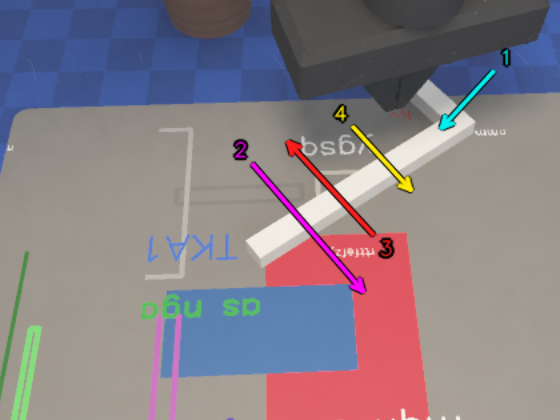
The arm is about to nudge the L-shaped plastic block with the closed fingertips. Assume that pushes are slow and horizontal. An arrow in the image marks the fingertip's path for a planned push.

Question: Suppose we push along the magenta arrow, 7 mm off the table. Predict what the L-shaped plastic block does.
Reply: It slides, and turns counterclockwise by about 35° (seen from above).
